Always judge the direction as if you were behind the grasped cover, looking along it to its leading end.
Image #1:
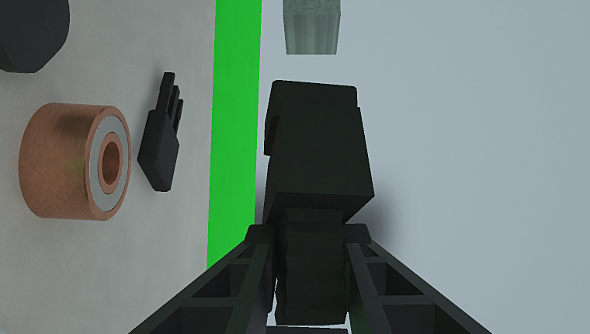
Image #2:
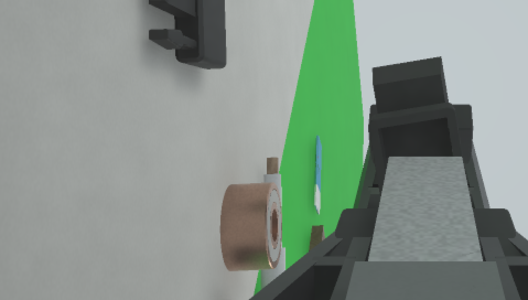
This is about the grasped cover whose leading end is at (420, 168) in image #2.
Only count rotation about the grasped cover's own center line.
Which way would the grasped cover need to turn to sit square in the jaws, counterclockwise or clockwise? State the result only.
counterclockwise

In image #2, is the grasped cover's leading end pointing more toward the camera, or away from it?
toward

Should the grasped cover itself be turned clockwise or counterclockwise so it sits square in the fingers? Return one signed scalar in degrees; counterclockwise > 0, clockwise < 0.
9
